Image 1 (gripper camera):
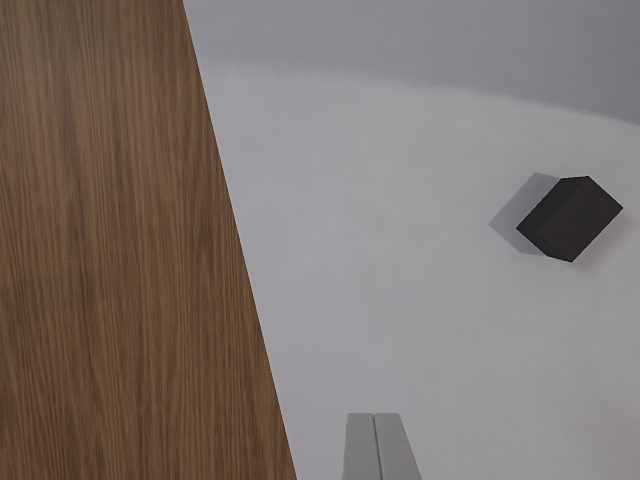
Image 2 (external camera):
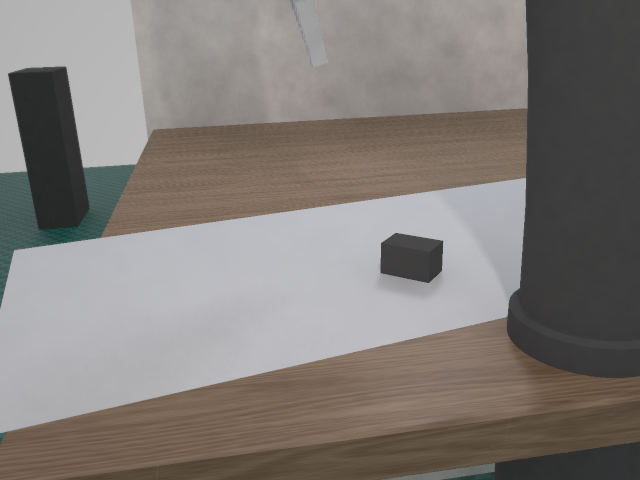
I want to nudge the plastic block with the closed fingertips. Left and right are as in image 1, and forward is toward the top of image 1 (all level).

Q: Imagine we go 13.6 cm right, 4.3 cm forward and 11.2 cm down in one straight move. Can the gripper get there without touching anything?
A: Yes.
